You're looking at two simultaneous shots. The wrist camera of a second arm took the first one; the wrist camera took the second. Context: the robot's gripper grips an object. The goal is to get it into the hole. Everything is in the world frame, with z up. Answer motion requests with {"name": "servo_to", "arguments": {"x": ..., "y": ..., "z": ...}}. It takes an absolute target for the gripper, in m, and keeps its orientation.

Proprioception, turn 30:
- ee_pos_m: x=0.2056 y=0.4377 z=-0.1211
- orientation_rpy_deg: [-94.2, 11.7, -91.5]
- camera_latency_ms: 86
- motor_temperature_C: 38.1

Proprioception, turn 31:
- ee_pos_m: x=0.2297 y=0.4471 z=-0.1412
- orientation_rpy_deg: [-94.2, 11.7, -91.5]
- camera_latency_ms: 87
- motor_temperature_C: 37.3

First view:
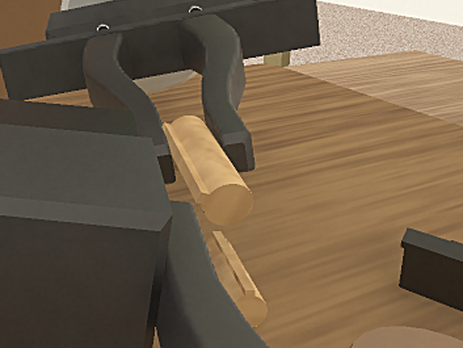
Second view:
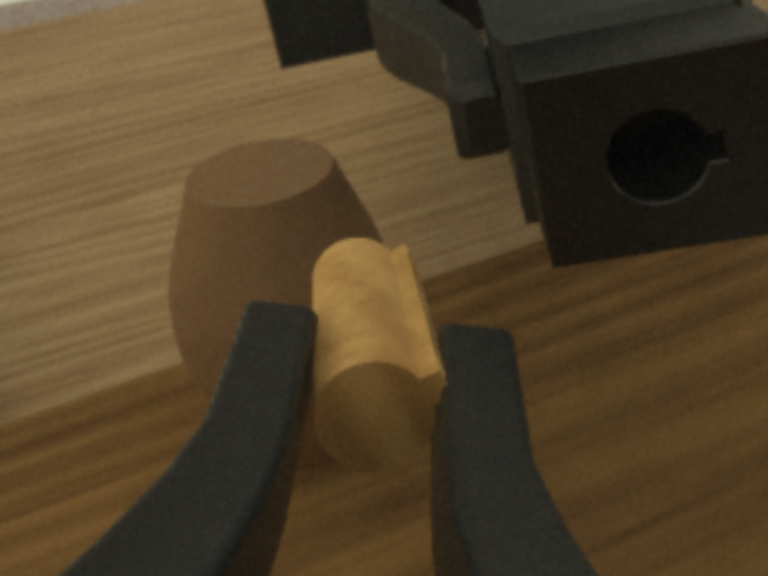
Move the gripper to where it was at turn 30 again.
{"name": "servo_to", "arguments": {"x": 0.2056, "y": 0.4377, "z": -0.1211}}
